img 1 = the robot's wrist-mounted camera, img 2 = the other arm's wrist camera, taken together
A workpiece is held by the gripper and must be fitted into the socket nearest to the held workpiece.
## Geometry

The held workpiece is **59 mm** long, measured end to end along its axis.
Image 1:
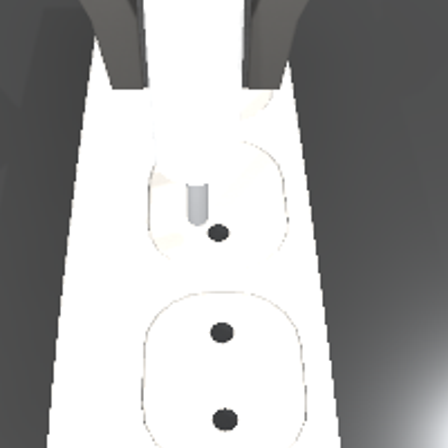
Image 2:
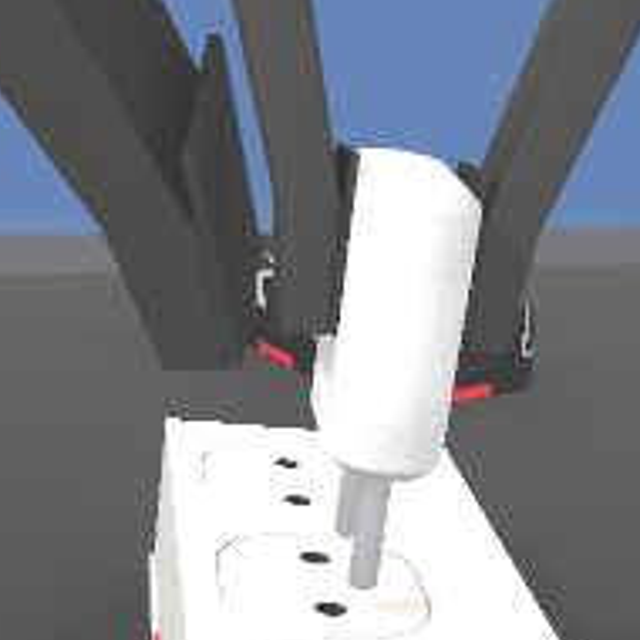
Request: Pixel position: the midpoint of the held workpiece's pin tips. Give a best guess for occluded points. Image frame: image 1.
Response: [198, 186]
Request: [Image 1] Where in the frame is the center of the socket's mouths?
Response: [217, 199]
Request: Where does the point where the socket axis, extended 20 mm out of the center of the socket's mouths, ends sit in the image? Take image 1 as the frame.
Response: [218, 137]
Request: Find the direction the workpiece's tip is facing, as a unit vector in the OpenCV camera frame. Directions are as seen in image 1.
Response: [0.00, 0.70, 0.72]
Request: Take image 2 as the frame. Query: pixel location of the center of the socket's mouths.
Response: [322, 582]
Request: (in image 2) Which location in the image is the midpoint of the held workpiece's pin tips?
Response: [354, 558]
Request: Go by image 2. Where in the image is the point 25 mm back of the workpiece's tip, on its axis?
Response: [377, 401]
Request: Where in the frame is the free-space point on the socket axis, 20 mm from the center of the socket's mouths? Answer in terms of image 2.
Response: [338, 458]
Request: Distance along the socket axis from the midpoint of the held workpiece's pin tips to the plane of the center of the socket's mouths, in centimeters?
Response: 0.44 cm
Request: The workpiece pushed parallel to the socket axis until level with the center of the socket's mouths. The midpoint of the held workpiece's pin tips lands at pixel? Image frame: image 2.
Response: [350, 584]
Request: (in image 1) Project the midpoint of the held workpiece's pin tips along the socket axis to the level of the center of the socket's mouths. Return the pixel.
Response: [198, 199]
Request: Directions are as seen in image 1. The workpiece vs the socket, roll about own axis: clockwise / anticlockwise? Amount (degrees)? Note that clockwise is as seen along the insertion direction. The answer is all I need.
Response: clockwise, 1 degree
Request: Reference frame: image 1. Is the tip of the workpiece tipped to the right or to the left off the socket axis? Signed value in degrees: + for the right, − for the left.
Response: 0
